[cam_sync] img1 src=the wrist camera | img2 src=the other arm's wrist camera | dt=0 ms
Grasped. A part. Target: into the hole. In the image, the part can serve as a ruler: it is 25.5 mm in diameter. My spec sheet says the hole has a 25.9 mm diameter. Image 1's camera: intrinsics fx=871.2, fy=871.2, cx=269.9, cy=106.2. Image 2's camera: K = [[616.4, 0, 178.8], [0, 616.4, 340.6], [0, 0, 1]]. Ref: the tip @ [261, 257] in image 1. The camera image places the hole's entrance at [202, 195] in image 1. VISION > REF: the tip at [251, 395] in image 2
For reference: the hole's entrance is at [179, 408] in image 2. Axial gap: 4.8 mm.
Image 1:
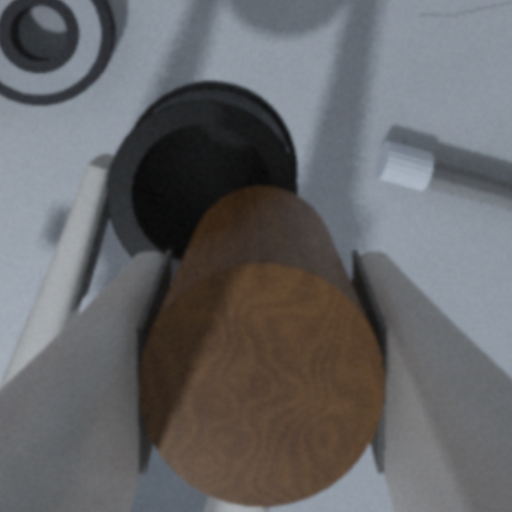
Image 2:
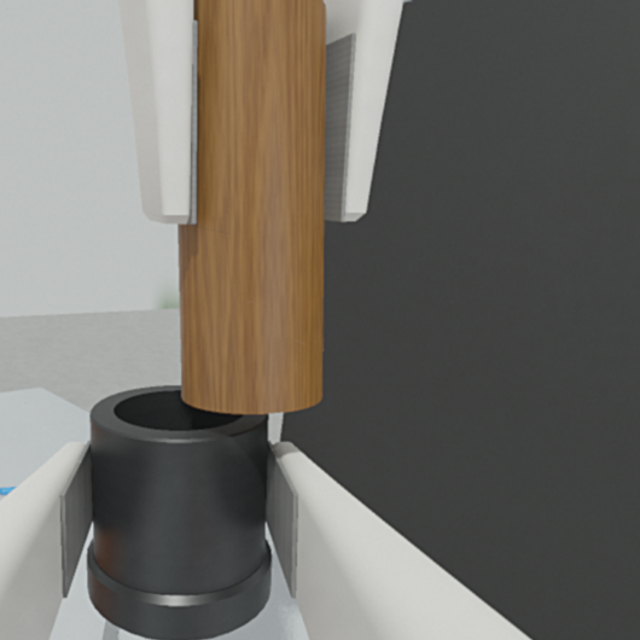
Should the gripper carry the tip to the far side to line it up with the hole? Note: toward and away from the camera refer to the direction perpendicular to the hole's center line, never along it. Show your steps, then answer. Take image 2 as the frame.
Tip at [251, 395], hole at [179, 408]
Gap along the axis ≈ 4.8 mm
Pushed straight in, it lands at [250, 420]
Its miss has a component of 10.3 px to the near side
Scale that way ≈ 1.65 px/mm
Offset = 10.3 / 1.65 = 6.2 mm
Answer: yes

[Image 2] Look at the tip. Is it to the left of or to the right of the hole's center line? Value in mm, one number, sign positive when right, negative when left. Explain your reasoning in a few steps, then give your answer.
Tip at [251, 395], hole at [179, 408]
Gap along the axis ≈ 4.8 mm
Pushed straight in, it lands at [250, 420]
Its miss has a component of 71.2 px right
Scale that way ≈ 5.24 px/mm
Offset = 71.2 / 5.24 = 13.6 mm
Answer: 13.6

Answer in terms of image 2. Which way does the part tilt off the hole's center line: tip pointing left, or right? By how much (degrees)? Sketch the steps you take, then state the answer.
Tip at [251, 395]
50 mm back along its center line: [248, 111]
If it were straight, that would be at [258, 108]
The difference has a component of 8.2 px left
At about 5.93 px/mm, that's 8.2 / 5.93 = 1.4 mm
Its back end leans asin(1.4 / 50) = 2° that way, so its tip points right
Answer: right, 2°

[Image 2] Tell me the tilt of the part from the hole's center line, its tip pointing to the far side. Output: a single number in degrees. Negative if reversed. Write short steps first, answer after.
Tip at [251, 395]
50 mm back along its center line: [248, 111]
If it were straight, that would be at [258, 108]
The difference has a component of 2.3 px to the far side
At about 1.05 px/mm, that's 2.3 / 1.05 = 2.2 mm
Its back end leans asin(2.2 / 50) = 3° that way, so its tip points to the near side
Answer: -3
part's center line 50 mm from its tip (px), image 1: [261, 342]
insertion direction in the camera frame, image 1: [-0.02, -0.08, 1.00]
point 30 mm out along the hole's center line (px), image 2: [179, 254]
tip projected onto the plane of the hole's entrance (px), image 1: [261, 250]
